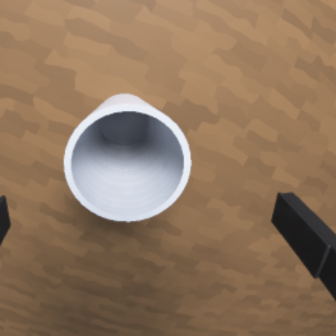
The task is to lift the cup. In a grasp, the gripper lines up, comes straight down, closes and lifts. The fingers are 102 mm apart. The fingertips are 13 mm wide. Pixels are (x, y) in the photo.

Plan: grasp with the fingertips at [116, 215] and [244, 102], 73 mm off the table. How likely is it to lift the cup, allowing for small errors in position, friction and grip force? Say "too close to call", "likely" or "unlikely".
unlikely
